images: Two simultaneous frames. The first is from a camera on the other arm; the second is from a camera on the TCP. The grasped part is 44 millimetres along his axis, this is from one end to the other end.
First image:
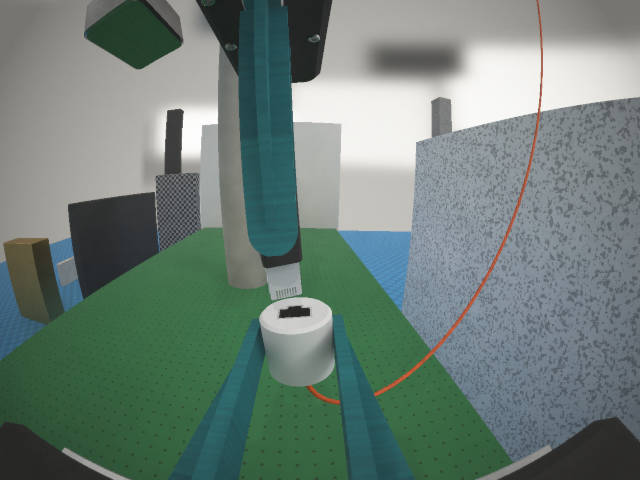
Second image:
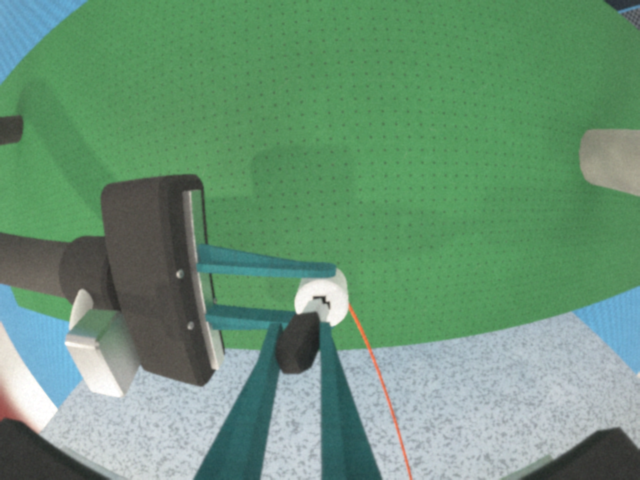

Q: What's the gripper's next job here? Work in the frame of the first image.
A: Tilt the grasped part's back end 11° farther from the camera, pivoting on its tip. Roll it 14° clockwise, as seen from its back end. Shift the grasped part 2.7 mm right. Then slide it straight in.
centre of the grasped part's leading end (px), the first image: (285, 292)
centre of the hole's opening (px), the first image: (294, 312)
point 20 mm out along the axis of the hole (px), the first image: (289, 264)
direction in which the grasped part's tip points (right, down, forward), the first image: [0.05, 0.91, 0.41]
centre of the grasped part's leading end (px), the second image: (318, 309)
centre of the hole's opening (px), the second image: (319, 305)
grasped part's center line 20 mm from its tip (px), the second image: (306, 330)
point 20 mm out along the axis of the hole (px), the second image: (317, 325)
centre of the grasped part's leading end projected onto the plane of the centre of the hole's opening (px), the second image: (319, 301)
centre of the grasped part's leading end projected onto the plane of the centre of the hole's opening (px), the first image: (287, 313)
